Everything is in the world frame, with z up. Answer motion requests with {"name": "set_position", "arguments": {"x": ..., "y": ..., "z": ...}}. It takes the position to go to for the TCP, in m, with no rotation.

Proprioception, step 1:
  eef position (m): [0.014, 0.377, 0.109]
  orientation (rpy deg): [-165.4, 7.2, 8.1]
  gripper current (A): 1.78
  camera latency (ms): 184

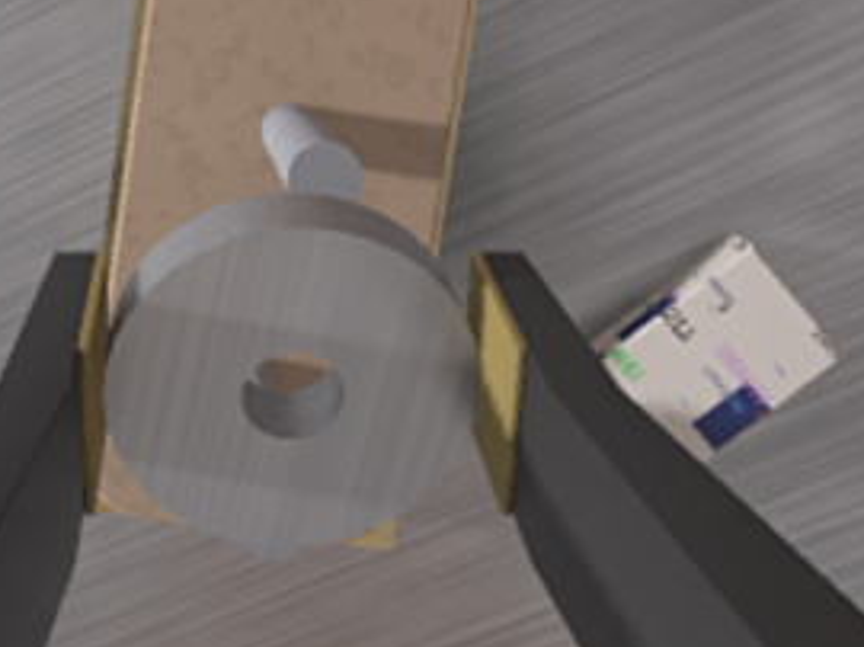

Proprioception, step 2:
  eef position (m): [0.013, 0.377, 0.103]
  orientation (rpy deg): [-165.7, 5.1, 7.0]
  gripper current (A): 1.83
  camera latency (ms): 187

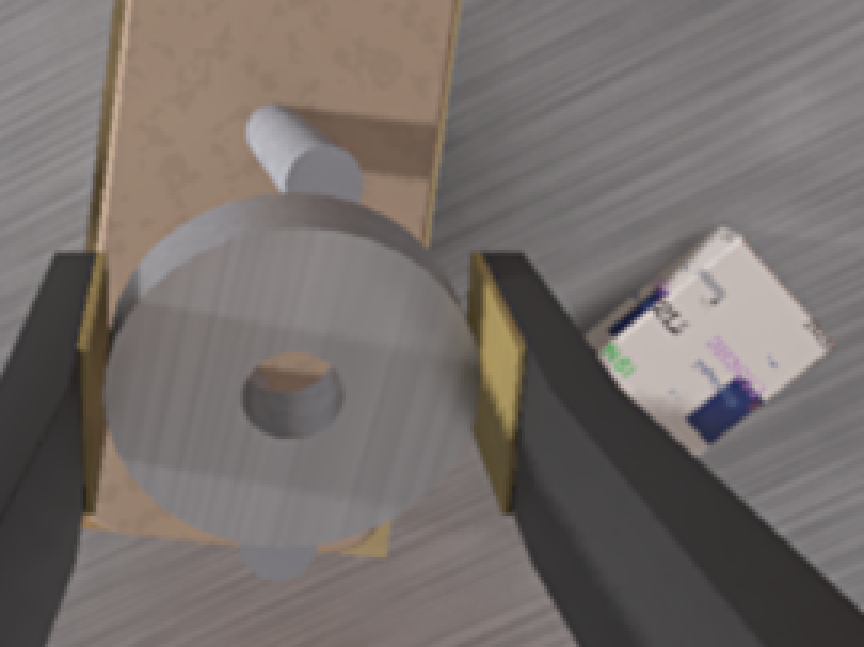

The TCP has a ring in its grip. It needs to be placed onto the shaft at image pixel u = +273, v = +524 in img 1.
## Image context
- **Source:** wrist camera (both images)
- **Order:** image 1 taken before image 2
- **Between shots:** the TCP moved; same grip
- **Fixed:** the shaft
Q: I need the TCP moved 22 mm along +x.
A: {"name": "set_position", "arguments": {"x": 0.035, "y": 0.377, "z": 0.103}}

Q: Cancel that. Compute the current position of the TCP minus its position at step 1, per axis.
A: [-0.001, 0.000, -0.006]

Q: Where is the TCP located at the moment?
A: [0.013, 0.377, 0.103]
